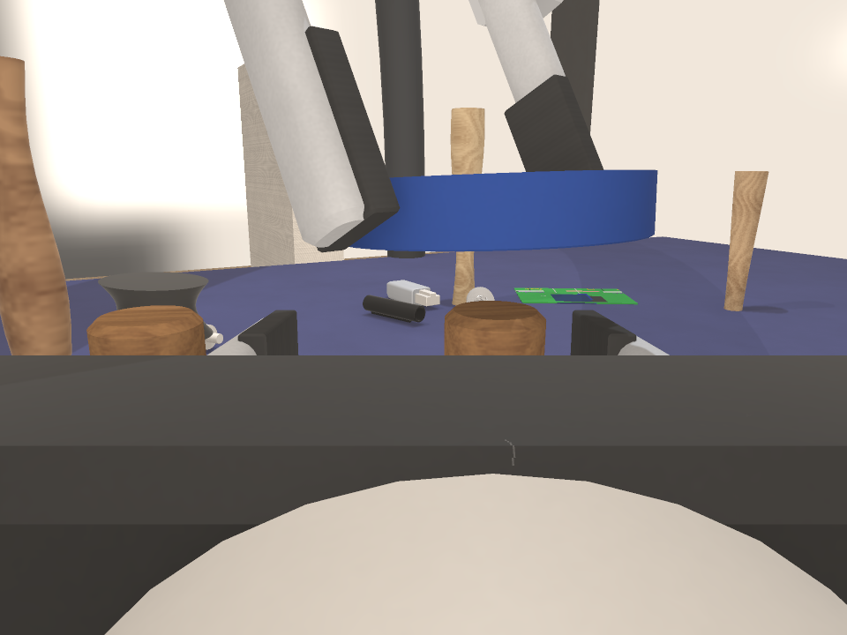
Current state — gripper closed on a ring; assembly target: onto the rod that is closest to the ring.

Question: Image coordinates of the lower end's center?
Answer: (490, 235)
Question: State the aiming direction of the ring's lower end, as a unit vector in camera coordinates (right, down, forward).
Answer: [0.03, 0.98, 0.21]
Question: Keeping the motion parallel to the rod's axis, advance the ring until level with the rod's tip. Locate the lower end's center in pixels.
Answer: (487, 319)
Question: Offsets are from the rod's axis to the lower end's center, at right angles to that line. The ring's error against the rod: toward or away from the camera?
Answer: Toward
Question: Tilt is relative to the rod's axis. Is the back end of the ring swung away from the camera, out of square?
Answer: Yes
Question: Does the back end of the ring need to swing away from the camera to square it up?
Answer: No
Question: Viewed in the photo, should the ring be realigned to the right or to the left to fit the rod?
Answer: Right
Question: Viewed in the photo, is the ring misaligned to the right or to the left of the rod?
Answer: Left
